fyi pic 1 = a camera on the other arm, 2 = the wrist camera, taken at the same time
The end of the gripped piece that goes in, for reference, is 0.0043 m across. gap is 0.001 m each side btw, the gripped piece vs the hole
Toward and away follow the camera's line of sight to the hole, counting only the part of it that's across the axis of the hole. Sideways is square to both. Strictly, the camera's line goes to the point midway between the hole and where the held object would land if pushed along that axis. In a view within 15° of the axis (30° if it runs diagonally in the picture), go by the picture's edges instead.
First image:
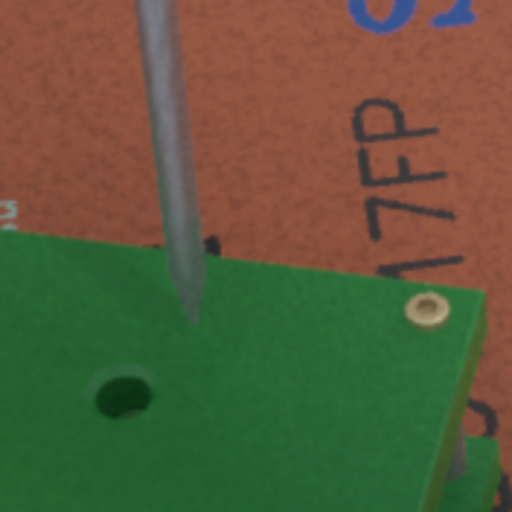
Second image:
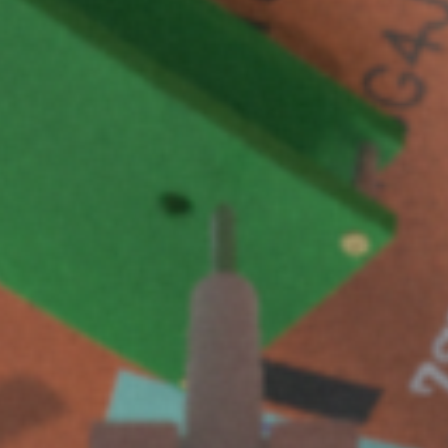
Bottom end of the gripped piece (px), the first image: (193, 324)
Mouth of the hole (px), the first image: (121, 391)
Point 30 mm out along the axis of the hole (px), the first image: (48, 186)
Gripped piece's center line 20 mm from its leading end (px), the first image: (173, 151)
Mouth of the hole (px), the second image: (174, 207)
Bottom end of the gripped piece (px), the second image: (223, 201)
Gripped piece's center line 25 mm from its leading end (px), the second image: (223, 257)
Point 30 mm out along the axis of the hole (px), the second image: (136, 320)
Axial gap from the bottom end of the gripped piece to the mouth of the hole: 1.7 mm
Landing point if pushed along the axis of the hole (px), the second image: (225, 195)
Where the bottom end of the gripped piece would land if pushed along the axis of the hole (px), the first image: (196, 334)
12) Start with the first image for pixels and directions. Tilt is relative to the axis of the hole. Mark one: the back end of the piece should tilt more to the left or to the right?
left
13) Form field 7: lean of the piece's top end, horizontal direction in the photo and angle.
Right, 9°
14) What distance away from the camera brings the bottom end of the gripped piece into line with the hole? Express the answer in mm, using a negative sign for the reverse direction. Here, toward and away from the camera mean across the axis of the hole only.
-5.5
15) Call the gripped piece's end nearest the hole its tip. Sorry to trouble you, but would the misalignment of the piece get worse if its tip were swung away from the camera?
No
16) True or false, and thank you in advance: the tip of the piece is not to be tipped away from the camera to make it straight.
False
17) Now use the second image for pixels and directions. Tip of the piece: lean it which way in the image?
Right
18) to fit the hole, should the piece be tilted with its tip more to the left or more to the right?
right
